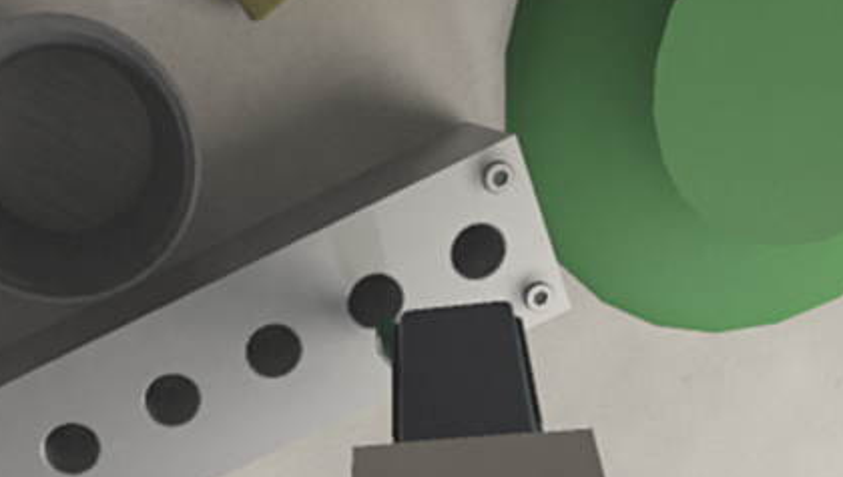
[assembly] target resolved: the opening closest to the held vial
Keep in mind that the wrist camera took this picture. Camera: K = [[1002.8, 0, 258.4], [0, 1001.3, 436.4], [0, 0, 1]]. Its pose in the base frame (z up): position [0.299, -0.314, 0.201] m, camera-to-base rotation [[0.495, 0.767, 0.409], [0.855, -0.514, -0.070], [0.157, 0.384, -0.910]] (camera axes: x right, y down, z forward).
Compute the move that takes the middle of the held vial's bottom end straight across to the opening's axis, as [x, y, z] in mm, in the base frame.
[-3.8, 1.1, 0.0]
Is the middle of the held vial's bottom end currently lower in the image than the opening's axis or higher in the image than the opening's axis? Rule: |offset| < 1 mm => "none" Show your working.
Tip at (380, 321), opening at (375, 301)
Gap along the axis ≈ 0.4 mm
Pushed straight in, it lands at (379, 321)
Its miss has a component of 20.1 px toward the bottom of the picture
Scale that way ≈ 5.2 px/mm
Offset = 20.1 / 5.2 = 3.9 mm
So: lower
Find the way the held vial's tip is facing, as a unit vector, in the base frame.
[-0.24, -0.06, -0.97]
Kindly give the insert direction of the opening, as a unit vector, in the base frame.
[0.00, 0.00, -1.00]
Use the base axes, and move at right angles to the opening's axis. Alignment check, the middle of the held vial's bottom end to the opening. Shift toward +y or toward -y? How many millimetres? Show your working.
Move to the right ≈ -1.0 mm, along [0.50, 0.87, 0.00]
Move toward the bottom of the picture ≈ -3.9 mm, along [0.87, -0.50, 0.00]
y: -1.0 × 0.87 + -3.9 × -0.5 = 1.1 mm
So: +y, 1.1 mm
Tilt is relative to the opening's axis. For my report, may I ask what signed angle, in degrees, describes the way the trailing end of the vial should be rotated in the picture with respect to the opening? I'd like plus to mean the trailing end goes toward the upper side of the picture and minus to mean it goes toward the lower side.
+10°
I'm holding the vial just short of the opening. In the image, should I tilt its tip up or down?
Down
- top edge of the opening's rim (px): (376, 273)
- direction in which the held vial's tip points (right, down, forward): [-0.32, -0.52, 0.79]
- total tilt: 14°
